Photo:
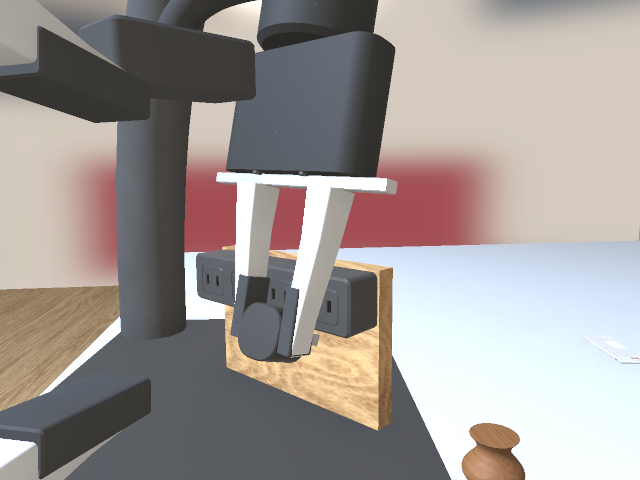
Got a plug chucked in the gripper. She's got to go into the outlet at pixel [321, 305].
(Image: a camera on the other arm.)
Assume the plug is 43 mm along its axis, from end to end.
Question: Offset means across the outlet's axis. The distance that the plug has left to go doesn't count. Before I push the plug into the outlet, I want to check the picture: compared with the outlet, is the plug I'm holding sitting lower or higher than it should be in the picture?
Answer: lower
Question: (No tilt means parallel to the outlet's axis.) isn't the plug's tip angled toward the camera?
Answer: no
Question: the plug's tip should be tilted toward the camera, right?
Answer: yes
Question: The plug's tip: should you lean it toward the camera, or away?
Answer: toward
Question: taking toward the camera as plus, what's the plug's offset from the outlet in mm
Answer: +11.1 mm
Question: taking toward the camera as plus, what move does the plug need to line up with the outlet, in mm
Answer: -11.1 mm
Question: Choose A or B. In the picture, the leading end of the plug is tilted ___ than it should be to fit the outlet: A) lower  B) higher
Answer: A
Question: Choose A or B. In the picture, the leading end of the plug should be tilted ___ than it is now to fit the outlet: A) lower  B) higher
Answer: B
